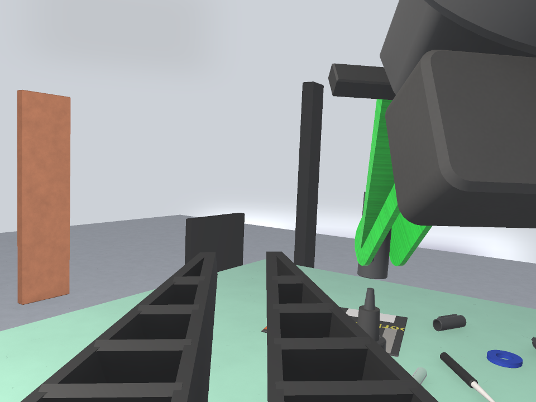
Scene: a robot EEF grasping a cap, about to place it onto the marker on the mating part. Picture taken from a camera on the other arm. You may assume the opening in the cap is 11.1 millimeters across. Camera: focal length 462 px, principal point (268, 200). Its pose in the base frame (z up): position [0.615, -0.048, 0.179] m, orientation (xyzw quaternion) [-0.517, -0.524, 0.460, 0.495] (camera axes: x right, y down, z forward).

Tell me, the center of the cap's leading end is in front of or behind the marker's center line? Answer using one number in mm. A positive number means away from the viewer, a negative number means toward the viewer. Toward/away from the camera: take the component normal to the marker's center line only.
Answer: -1.9
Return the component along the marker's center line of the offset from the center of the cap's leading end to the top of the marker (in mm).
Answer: 6.6 mm
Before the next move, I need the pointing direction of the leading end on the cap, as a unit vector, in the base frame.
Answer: [0.02, -0.03, -1.00]
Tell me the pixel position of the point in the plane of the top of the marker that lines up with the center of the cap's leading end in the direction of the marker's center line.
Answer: (371, 289)
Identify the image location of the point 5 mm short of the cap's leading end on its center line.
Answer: (373, 265)
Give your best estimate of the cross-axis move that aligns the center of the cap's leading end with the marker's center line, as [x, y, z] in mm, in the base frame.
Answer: [-1.9, 0.2, 0.0]
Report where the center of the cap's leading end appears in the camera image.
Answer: (372, 275)
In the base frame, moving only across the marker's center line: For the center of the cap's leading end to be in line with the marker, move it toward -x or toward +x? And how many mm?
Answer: -x, 1.9 mm
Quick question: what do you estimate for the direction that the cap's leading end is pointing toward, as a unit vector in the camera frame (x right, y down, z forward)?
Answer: [-0.07, 1.00, 0.06]
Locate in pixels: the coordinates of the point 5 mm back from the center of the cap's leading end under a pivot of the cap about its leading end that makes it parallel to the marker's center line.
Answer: (372, 265)
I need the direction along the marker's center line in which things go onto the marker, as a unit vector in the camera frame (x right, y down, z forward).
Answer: [-0.04, 1.00, 0.09]
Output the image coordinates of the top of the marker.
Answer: (370, 288)
